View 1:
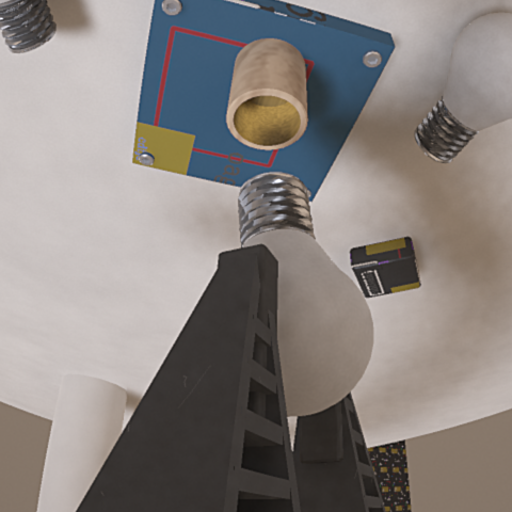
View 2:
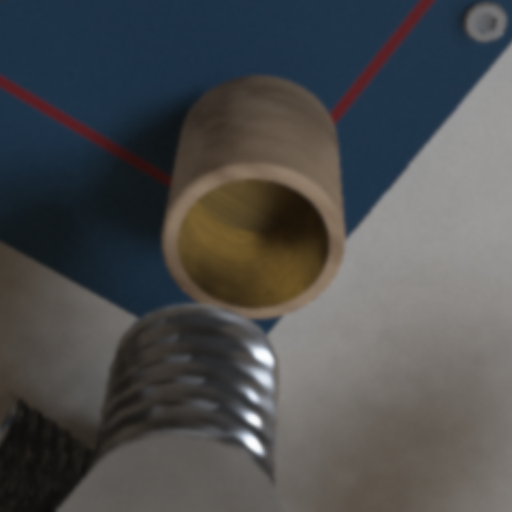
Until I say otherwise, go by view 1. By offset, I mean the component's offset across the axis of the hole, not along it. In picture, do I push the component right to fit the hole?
No
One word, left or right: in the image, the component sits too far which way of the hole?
right
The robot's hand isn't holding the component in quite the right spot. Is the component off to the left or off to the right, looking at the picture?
It's off to the right.
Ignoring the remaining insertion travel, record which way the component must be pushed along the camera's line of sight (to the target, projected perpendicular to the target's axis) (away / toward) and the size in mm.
Toward, 5 mm
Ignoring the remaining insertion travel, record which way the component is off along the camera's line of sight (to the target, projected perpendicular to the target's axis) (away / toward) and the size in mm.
Away, 5 mm
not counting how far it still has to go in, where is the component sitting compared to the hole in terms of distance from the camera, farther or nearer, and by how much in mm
farther, 5 mm
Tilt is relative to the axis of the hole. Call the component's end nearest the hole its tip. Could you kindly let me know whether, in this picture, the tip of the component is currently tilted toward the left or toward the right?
The tip is tilted toward the left.
